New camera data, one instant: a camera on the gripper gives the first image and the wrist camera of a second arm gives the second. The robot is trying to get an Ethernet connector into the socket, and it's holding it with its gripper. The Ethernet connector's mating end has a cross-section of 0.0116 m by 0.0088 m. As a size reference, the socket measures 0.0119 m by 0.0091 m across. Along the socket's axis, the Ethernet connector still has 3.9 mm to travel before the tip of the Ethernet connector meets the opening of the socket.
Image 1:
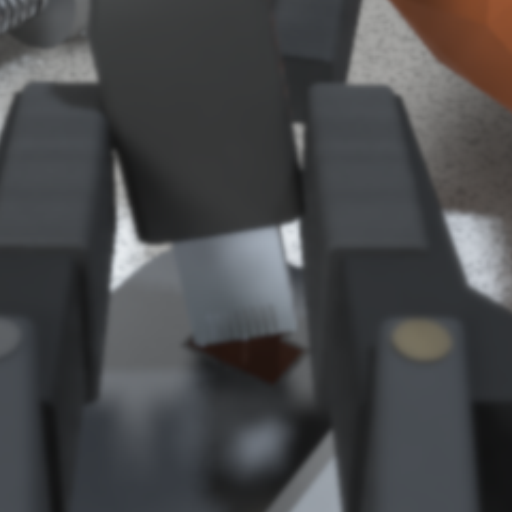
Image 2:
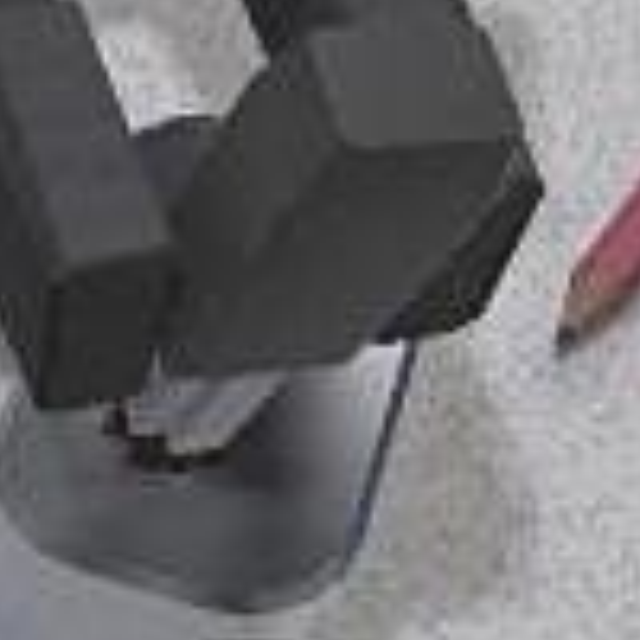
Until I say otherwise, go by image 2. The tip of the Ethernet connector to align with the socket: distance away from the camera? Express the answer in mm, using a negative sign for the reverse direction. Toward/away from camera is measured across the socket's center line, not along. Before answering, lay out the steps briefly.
Image 2: tip at (179, 399), socket at (172, 422)
Image 1: tip at (246, 322), socket at (245, 347)
Let g be the gap along the axis, d the offset away from image 2's camera, and s the offset to the right in image 2
s ≈ 0.1 mm
In image 2 it looks 2.2 mm out along the axis: 0.57 g + 0.82 d = 2.2
In image 1 it looks 2.9 mm out along the axis: 0.73 g - 0.61 d + 0.31 s = 2.9
Solving: g = 3.9 mm, d = 0.0 mm
=> 0.0
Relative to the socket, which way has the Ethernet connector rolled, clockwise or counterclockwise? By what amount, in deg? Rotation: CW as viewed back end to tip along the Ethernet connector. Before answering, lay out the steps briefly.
Across its tip, its midline runs from (166, 358) to (191, 441)
Matched to the socket, that would run from (192, 362) to (165, 436)
So it's rolled about 34° counterclockwise
=> counterclockwise, 34°
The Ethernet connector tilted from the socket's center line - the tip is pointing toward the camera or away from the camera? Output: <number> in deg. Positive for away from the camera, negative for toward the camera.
2
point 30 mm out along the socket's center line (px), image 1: (251, 133)
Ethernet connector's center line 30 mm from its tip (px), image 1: (196, 86)
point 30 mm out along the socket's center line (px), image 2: (224, 209)
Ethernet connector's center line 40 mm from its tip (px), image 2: (380, 132)
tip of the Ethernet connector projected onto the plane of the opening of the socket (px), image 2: (173, 422)
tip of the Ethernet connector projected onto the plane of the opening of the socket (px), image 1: (245, 347)
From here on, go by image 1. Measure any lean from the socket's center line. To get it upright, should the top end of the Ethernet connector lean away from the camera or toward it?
toward
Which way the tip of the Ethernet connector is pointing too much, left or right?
It points too much to the right.
